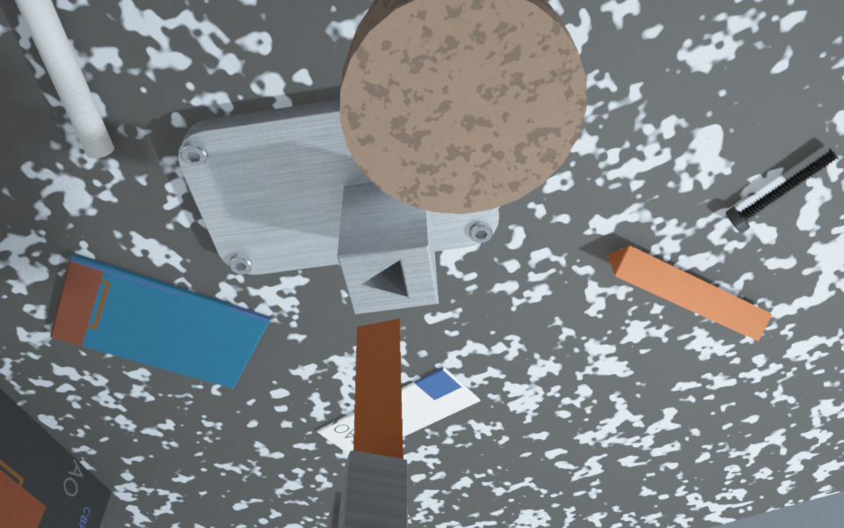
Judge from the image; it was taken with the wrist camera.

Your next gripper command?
Tilt the held insert's rear end 5 degrees toward the camera, pivoting on its leading end. Roll it 24 degrees counterclockwise, as seen from its rear end. Shift the held insert 1.7 mm right. Then slide it straight in.
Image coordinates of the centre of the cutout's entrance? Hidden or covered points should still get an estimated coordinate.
(389, 281)
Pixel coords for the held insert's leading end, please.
(381, 328)
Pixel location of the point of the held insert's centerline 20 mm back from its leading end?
(382, 405)
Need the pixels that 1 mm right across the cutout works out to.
4.2
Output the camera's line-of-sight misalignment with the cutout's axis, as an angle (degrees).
42 degrees
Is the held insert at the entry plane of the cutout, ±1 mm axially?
No
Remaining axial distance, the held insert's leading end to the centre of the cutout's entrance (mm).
15.4 mm
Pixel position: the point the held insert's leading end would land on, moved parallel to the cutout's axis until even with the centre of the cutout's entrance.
(382, 282)
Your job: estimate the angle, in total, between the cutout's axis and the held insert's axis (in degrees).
5 degrees
